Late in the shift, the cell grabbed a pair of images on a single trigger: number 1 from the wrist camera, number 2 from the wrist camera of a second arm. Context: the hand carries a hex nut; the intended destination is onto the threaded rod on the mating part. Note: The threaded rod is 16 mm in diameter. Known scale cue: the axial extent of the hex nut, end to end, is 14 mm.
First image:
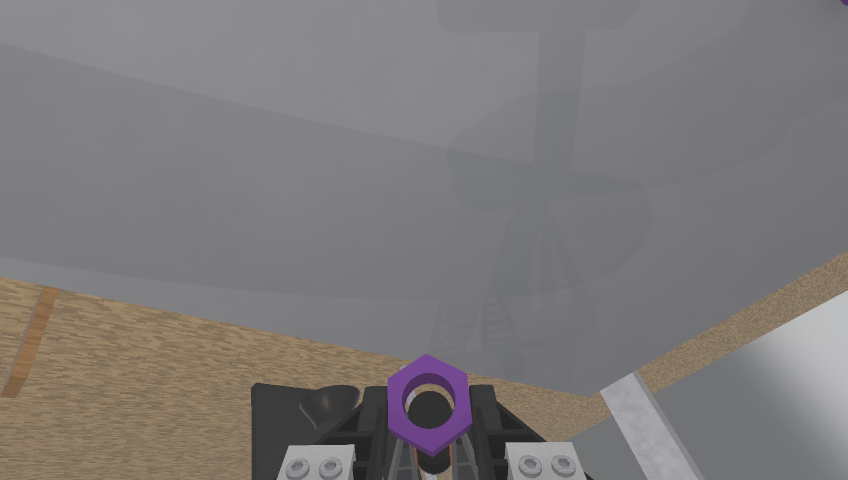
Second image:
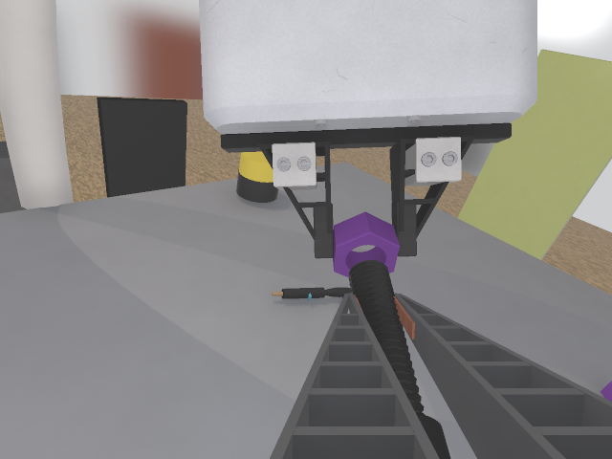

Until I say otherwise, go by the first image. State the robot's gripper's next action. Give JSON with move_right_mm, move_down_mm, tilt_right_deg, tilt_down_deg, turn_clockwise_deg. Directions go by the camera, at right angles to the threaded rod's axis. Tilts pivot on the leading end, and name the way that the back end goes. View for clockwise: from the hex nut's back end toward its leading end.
{"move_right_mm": -0.1, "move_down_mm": -0.1, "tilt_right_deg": 0, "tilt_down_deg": 0, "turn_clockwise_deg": 0}
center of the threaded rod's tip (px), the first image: (429, 412)
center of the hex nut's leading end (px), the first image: (429, 409)
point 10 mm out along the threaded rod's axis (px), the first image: (429, 406)
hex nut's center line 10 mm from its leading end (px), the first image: (428, 402)
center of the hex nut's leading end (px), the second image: (365, 260)
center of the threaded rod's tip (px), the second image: (368, 272)
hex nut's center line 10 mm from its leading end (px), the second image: (362, 243)
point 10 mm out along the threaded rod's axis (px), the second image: (364, 255)
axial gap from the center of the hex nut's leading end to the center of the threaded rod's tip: 7.1 mm
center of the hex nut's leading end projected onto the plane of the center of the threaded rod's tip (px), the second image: (368, 272)
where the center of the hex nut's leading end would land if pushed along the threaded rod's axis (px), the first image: (430, 413)
